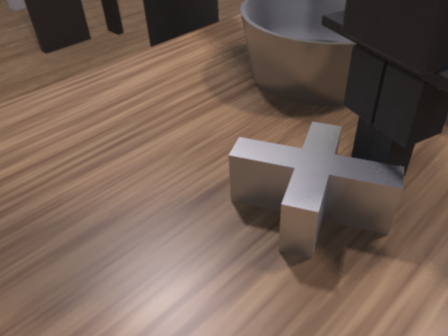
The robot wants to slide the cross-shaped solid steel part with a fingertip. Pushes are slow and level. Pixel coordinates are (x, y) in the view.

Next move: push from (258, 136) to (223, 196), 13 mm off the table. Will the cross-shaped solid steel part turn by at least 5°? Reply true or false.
true
